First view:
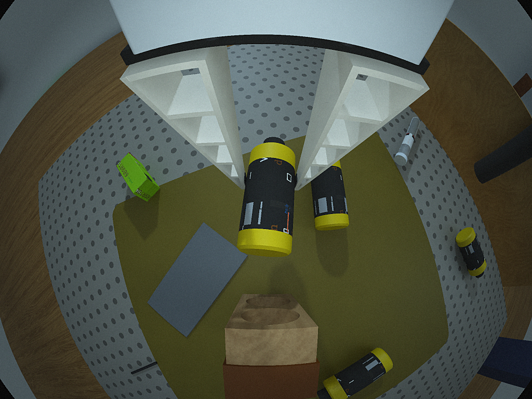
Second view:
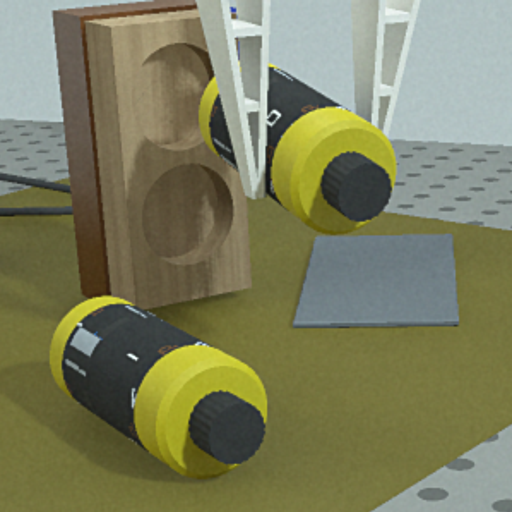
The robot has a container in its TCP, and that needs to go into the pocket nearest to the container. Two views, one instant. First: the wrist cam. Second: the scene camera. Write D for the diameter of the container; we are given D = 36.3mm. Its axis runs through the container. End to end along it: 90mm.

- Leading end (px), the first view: [263, 253]
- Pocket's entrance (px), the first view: [270, 315]
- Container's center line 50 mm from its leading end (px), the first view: [270, 185]
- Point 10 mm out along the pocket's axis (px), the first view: [270, 301]
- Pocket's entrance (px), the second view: [179, 97]
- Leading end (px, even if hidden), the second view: [245, 110]
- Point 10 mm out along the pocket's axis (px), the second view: [191, 100]
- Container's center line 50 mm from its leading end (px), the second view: [307, 152]
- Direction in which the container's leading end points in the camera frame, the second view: [-0.43, -0.44, 0.79]
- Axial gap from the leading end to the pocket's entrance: 43 mm
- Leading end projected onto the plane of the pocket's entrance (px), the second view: [190, 95]
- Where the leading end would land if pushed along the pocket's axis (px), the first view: [263, 315]
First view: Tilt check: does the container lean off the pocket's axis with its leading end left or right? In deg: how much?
Left, 5 deg
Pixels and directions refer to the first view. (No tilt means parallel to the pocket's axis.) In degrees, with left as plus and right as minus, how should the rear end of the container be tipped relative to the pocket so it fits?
+5°
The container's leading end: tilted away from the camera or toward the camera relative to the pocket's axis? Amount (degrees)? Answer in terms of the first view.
Toward, 7 deg
